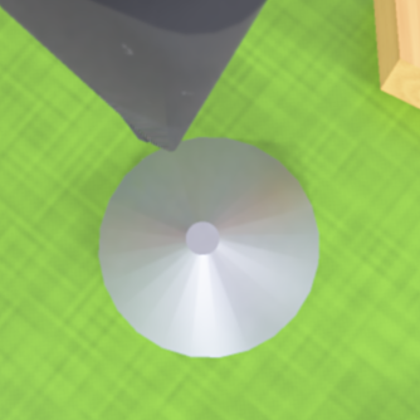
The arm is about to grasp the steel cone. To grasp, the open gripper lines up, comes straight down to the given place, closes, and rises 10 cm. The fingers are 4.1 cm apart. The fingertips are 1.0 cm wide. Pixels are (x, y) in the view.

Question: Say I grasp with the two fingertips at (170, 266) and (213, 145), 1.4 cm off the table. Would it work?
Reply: No
